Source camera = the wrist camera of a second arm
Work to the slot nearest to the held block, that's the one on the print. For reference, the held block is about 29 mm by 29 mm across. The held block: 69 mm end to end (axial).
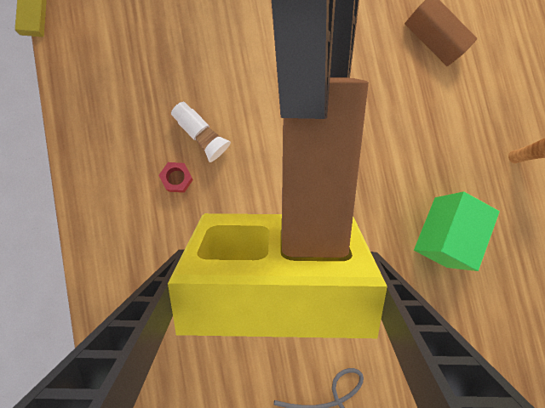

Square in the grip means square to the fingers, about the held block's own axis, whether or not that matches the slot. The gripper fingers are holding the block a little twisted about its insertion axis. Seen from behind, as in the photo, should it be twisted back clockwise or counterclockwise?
Clockwise
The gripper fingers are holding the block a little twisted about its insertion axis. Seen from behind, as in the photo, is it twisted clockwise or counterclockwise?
Counterclockwise
